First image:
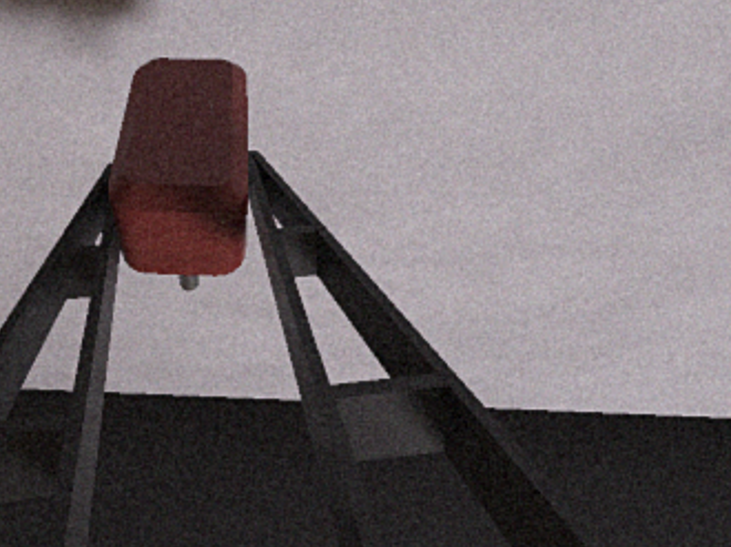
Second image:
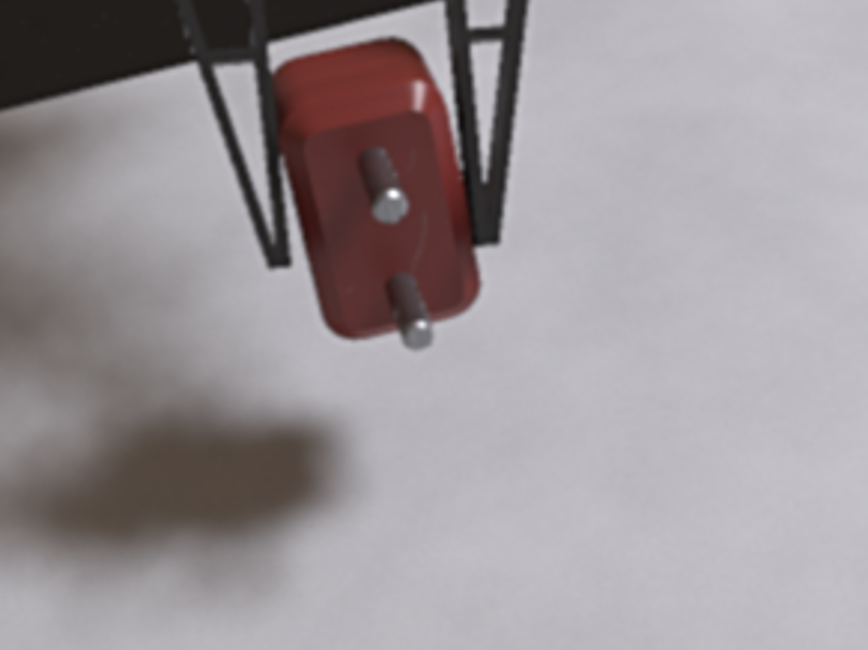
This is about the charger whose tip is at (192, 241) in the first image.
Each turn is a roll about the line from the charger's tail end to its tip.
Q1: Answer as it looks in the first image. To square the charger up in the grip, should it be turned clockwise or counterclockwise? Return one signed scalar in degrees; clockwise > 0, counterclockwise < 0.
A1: -8
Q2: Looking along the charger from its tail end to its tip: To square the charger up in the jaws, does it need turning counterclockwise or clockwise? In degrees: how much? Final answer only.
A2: 8° counterclockwise
